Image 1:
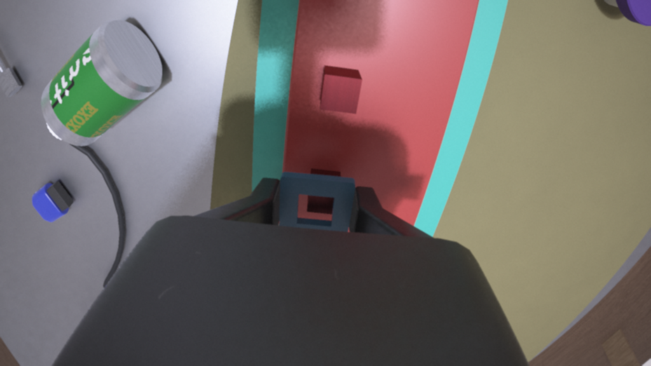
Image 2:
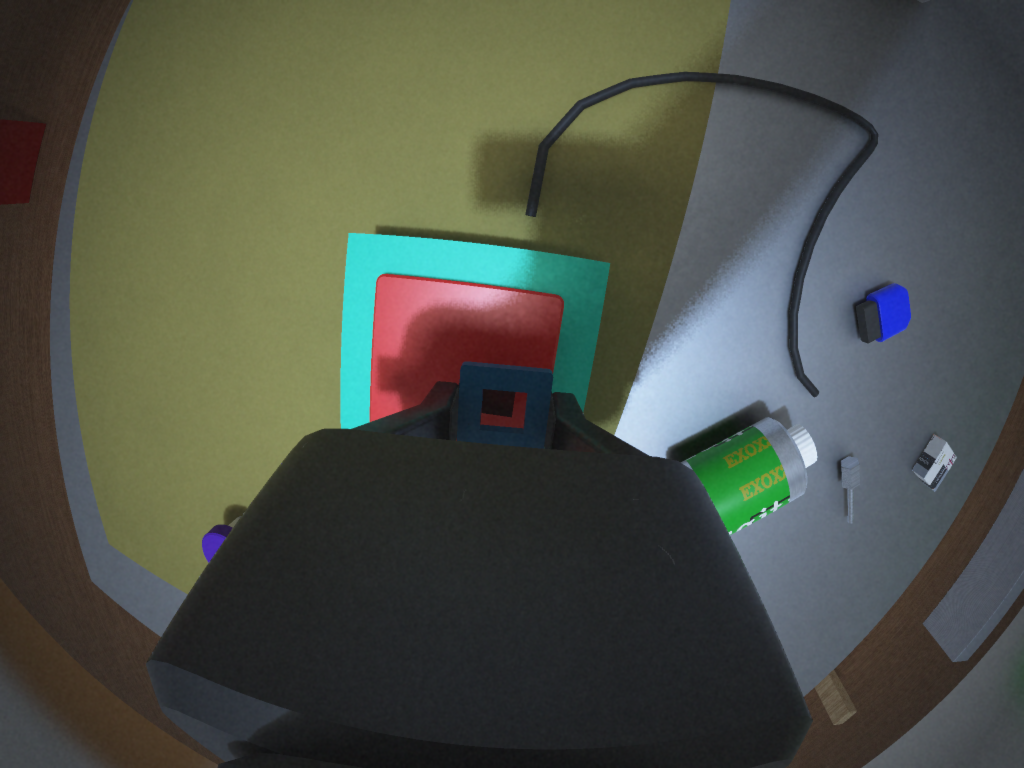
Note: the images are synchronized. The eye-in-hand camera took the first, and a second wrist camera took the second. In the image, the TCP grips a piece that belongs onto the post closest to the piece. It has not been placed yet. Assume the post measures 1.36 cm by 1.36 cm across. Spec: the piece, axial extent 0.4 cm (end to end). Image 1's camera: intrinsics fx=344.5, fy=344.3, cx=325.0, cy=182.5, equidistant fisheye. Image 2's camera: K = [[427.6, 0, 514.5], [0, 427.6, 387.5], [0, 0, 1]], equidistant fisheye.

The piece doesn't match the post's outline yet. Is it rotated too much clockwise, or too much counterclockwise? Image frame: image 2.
It's rotated too much counterclockwise.
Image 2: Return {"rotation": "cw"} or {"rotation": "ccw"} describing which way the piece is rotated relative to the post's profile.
{"rotation": "ccw"}
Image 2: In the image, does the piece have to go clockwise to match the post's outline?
Yes.
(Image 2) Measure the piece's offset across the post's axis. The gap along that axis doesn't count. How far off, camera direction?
1 mm too far from the camera.
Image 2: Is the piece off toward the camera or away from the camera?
away from the camera
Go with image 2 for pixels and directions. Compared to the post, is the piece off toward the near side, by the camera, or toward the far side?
Toward the far side, 1 mm.
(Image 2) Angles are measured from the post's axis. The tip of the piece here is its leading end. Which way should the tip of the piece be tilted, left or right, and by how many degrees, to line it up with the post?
Right, 2 degrees
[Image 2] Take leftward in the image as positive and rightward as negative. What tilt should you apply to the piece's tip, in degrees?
-2°
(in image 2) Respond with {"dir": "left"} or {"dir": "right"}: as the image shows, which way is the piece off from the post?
{"dir": "right"}
